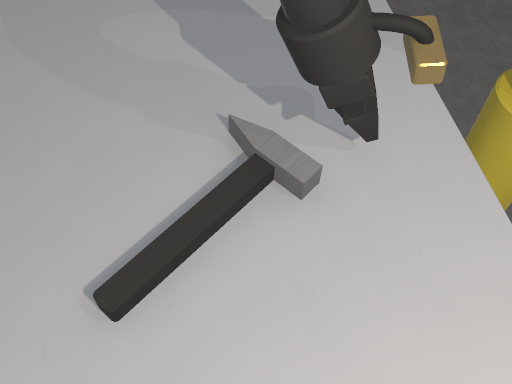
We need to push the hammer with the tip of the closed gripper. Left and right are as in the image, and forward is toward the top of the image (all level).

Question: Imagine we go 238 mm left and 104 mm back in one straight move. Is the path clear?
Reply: No.
